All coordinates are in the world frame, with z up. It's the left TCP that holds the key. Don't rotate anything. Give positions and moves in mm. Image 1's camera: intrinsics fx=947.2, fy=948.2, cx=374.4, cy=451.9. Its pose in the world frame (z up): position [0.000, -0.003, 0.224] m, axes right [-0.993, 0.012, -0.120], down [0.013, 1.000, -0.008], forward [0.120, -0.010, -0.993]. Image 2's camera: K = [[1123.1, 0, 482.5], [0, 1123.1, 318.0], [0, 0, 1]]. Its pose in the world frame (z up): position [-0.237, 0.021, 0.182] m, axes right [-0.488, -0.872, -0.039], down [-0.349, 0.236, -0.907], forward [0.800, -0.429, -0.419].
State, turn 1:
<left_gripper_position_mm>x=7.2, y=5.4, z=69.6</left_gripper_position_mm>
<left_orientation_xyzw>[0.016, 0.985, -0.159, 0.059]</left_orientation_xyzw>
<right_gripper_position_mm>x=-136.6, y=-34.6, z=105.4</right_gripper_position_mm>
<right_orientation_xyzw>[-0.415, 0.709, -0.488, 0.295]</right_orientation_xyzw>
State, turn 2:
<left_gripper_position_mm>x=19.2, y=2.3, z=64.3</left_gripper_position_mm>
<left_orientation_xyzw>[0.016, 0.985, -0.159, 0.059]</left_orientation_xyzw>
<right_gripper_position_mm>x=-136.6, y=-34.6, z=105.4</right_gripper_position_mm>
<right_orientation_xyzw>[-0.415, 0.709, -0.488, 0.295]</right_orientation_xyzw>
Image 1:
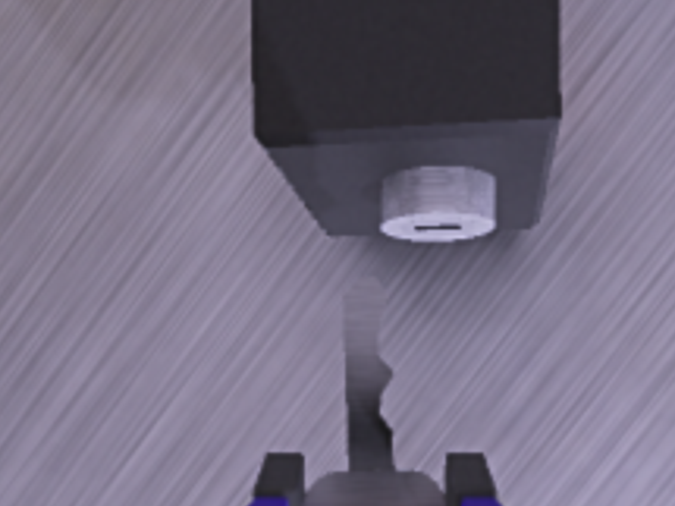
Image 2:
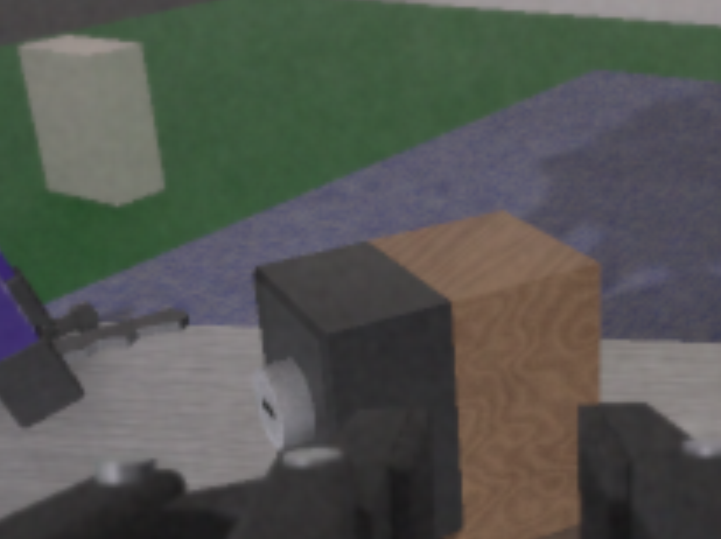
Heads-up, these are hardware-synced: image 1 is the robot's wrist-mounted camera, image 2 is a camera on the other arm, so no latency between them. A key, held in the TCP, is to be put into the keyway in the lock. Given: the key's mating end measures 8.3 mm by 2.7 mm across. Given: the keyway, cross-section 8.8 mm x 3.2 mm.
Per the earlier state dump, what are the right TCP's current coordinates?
x=-136.6, y=-34.6, z=105.4
